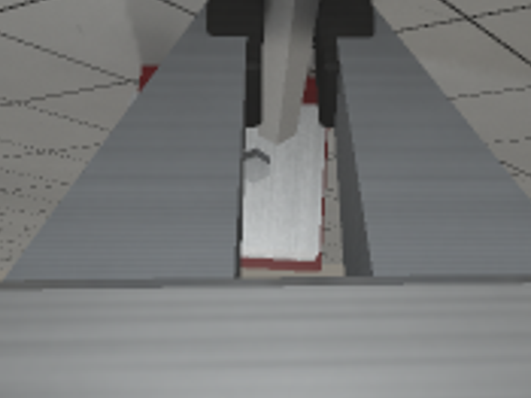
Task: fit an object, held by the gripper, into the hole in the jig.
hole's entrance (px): (254, 165)
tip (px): (276, 125)
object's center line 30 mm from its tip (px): (288, 24)
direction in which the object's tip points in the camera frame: [-0.10, 0.49, 0.87]
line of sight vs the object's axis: 21 degrees
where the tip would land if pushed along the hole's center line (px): (272, 180)
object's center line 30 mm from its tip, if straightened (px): (282, 54)
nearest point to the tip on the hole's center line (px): (252, 105)
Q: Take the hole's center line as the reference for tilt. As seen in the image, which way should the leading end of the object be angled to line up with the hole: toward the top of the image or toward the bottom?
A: top
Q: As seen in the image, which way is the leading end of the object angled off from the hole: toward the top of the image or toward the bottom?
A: bottom
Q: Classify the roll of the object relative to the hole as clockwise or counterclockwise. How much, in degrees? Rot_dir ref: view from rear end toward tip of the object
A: counterclockwise, 4 degrees
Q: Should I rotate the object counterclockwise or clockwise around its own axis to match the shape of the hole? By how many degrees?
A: clockwise, 4 degrees
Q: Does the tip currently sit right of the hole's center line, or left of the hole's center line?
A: right
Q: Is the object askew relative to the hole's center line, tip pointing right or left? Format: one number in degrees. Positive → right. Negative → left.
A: -1
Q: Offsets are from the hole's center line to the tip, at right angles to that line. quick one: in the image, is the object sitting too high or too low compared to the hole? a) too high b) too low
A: b
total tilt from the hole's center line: 7 degrees
